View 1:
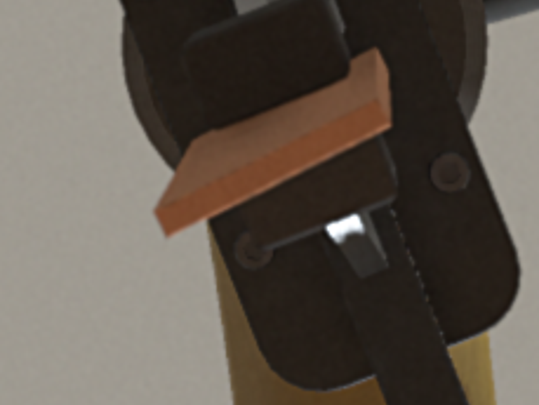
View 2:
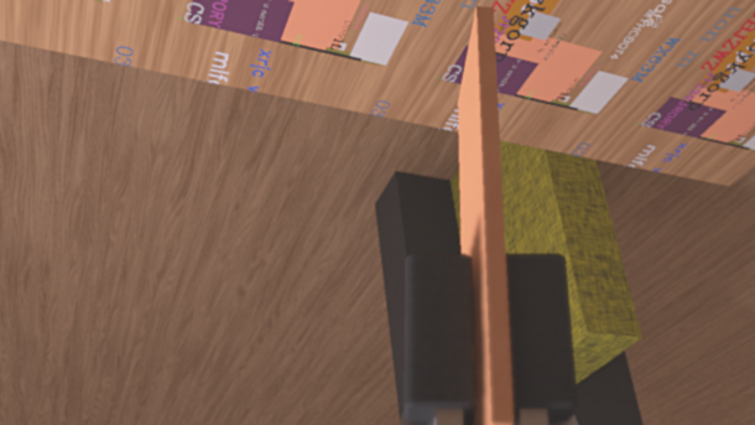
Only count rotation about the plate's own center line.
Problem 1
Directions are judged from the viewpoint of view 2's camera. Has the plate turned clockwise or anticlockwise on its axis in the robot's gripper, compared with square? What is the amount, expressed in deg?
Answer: 5° clockwise
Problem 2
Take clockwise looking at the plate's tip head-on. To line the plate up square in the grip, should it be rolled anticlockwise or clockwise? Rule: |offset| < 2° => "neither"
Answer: clockwise
